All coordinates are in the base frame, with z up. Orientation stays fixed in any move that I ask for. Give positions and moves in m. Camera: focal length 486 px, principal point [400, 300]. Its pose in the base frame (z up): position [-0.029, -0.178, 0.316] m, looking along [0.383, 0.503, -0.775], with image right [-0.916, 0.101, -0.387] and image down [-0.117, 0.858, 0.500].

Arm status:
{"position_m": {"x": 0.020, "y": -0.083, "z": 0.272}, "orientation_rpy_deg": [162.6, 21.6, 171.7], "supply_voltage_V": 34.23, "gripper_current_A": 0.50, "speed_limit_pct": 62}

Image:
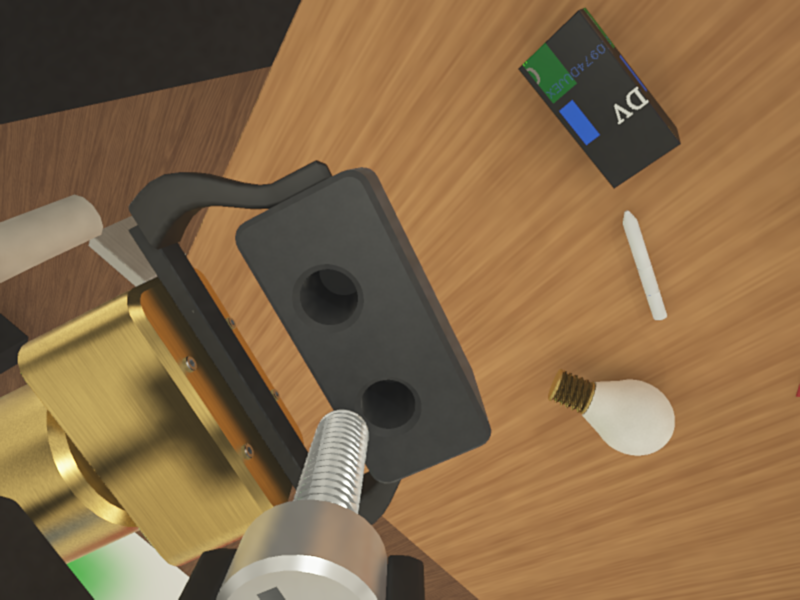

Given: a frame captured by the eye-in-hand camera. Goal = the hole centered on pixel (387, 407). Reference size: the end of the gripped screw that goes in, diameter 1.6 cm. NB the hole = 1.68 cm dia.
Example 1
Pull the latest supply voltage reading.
34.23 V

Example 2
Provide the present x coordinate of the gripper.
0.020

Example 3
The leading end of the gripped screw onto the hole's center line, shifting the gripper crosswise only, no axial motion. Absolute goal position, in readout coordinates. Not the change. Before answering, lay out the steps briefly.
Now at {"x": 0.020, "y": -0.083, "z": 0.272}
Move by {"x": -0.012, "y": -0.005, "z": -0.007}
x: 0.020 - 0.012 = 0.008
y: -0.083 - 0.005 = -0.088
z: 0.272 - 0.007 = 0.265
Final answer: {"x": 0.008, "y": -0.088, "z": 0.265}
